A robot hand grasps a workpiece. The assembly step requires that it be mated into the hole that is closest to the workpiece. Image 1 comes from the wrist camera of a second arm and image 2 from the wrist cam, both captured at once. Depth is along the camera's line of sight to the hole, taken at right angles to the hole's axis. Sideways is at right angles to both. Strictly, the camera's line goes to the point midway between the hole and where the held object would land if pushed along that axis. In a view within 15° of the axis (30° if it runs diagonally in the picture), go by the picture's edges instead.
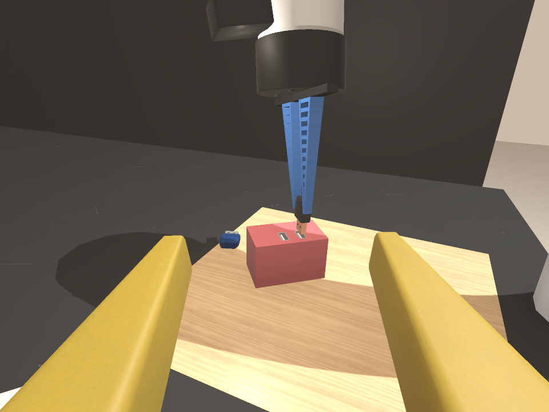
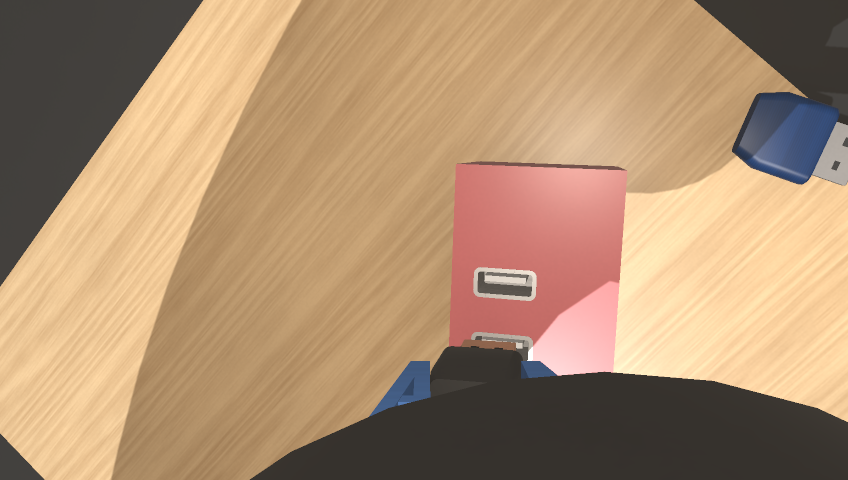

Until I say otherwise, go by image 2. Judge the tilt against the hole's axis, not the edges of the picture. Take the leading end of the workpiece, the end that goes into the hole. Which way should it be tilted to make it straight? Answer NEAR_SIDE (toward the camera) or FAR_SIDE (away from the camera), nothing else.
FAR_SIDE

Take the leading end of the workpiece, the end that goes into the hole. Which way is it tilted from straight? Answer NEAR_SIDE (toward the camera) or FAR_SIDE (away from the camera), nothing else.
NEAR_SIDE

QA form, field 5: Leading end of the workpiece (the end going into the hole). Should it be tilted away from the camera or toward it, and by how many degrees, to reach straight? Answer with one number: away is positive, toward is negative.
2°

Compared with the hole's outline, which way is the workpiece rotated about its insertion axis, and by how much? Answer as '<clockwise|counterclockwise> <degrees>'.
counterclockwise 2

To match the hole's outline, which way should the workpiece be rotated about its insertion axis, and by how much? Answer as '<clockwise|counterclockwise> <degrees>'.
clockwise 2

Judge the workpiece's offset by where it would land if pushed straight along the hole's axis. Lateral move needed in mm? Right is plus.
2.4 mm

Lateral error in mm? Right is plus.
-2.4 mm
